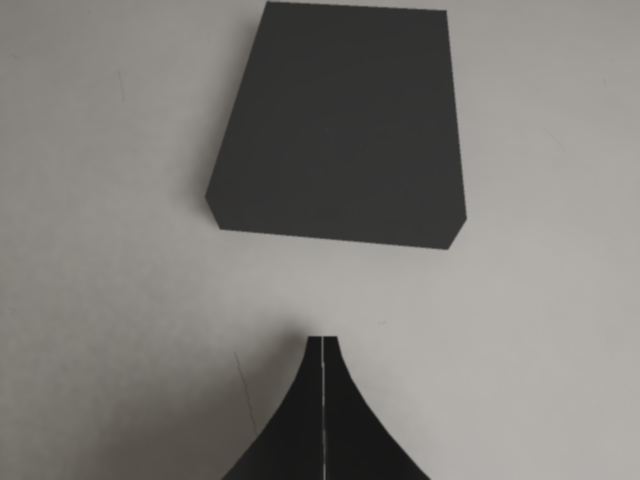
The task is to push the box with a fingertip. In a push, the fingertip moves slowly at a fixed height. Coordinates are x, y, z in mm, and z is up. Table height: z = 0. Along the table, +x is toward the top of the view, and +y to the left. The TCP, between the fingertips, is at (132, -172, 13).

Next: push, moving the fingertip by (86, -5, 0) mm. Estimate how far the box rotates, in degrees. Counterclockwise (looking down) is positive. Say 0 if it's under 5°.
0
